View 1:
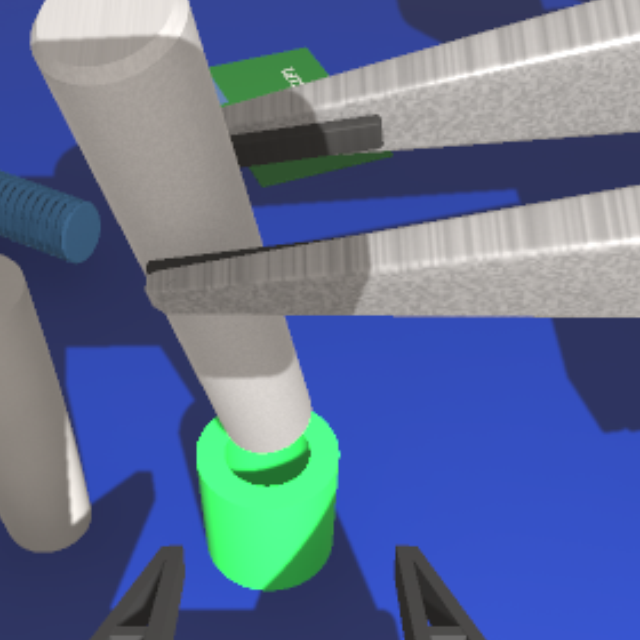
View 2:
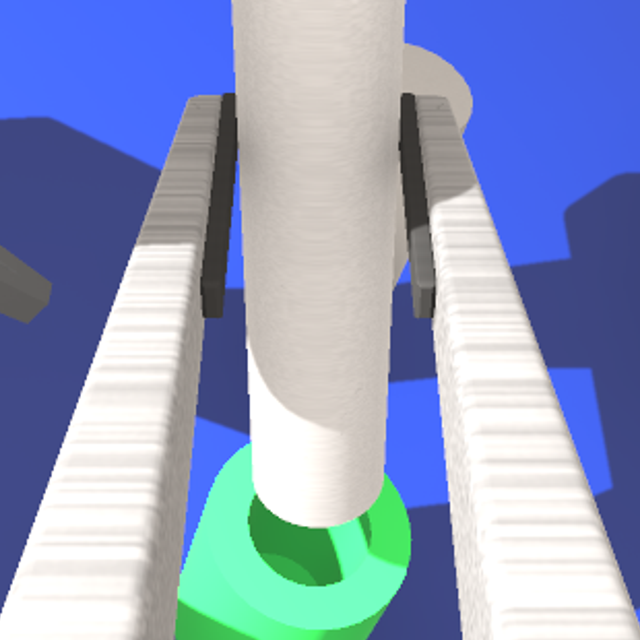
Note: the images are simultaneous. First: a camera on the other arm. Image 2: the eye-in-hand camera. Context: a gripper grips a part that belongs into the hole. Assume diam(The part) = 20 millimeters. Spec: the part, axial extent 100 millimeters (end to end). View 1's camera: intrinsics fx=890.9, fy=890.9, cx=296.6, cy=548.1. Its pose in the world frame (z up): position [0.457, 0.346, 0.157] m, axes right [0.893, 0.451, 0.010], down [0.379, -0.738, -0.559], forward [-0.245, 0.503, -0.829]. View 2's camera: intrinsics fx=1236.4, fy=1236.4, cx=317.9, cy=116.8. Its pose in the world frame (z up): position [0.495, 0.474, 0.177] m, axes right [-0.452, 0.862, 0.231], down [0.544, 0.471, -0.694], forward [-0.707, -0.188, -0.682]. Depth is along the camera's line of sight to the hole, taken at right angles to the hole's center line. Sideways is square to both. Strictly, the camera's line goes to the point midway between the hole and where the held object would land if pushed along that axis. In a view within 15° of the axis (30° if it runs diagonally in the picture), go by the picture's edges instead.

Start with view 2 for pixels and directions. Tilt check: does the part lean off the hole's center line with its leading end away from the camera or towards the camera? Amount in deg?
5° towards

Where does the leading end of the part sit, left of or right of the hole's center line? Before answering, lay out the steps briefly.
Leading end at (318, 478), hole at (310, 524)
Gap along the axis ≈ 15.3 mm
Pushed straight in, it lands at (296, 525)
Its miss has a component of 12.0 px left
Scale that way ≈ 6.23 px/mm
Offset = 12.0 / 6.23 = 1.9 mm
Final answer: left

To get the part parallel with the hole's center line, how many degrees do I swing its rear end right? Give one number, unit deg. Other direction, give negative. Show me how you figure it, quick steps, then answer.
Leading end at (318, 478)
50 mm back along its center line: (318, 225)
If it were straight, that would be at (410, 282)
The difference has a component of 109.0 px left
At about 7.81 px/mm, that's 109.0 / 7.81 = 14.0 mm
Its rear end leans asin(14.0 / 50) = 16° that way, so its leading end points right
Final answer: 16

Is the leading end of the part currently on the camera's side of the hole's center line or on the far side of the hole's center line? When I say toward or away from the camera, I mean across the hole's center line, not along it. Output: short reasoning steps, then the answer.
View 2: leading end at (318, 478), hole at (310, 524)
View 1: leading end at (268, 415), hole at (267, 452)
Let g be the gap along the axis, d the offset away from view 2's camera, and s the offset to the right in view 2
s ≈ -1.9 mm
In view 2 it looks 6.5 mm out along the axis: 0.5 g + 0.87 d + 0.01 s = 6.5
In view 1 it looks 0.3 mm across the axis (right is positive): -0.91 d + 0.41 s = 0.3
Solving: g = 15.1 mm, d = -1.2 mm
Final answer: camera's side
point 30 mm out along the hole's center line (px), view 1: (265, 360)
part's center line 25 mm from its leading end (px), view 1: (243, 354)
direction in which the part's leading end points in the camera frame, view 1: [0.17, 0.35, 0.92]
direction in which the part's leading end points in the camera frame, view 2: [0.00, 0.83, 0.56]
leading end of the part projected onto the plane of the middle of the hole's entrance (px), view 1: (269, 459)
